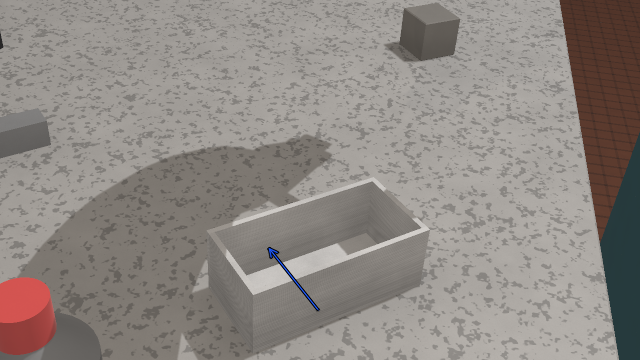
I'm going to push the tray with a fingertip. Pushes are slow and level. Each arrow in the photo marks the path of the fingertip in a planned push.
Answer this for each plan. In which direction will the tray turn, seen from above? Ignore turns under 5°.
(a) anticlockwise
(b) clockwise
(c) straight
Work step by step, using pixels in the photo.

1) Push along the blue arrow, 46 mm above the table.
Center of mass: (317, 264)
Path: (318, 309) to (269, 248)
Looking along the push, its line passes 36 mm left of the center of mass.
Pushing on the left turns it clockwise.
Answer: b
